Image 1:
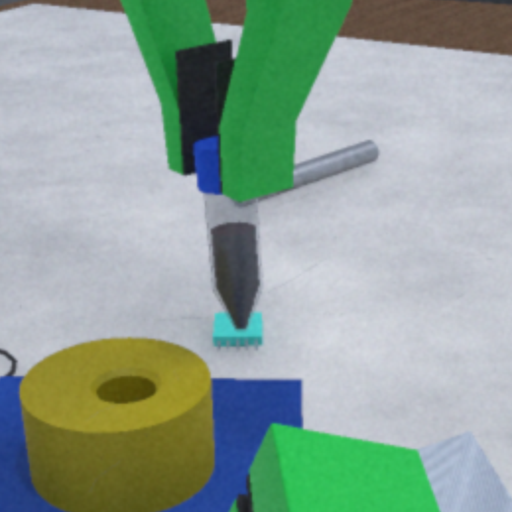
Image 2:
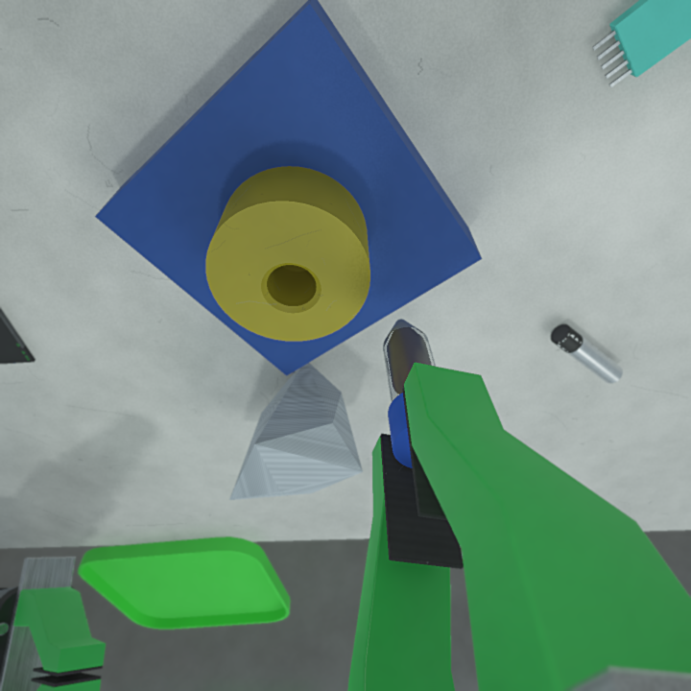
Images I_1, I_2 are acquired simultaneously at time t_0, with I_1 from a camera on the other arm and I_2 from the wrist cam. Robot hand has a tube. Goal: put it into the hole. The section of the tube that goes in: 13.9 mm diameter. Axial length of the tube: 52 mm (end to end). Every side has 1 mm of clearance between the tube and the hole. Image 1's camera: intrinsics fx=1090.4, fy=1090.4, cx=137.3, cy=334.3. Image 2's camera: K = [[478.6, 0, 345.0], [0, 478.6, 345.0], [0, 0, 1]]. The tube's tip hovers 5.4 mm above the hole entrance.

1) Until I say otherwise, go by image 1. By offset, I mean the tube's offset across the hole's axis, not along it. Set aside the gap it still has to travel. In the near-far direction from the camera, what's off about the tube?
It's too far from the camera.
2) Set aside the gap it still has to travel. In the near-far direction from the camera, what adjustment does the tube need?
Move it nearer the camera.
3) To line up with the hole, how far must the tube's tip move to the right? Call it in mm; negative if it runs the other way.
-31.9
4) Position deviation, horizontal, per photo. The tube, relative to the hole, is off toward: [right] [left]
Right
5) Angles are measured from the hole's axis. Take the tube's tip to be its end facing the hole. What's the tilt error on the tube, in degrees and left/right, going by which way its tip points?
2.3° right
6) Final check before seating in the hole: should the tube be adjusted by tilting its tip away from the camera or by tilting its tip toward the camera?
It should be adjusted by tilting its tip 4.4° away from the camera.
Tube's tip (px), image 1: (241, 329)
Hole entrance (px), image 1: (125, 385)
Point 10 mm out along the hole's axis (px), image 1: (123, 351)
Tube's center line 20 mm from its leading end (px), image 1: (235, 261)
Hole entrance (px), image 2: (291, 289)
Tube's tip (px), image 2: (400, 323)
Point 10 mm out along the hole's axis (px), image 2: (288, 307)
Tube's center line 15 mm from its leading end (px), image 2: (406, 351)
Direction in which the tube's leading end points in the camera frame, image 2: [-0.03, -0.59, 0.81]
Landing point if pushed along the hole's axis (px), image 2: (399, 313)
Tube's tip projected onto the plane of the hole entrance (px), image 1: (242, 347)
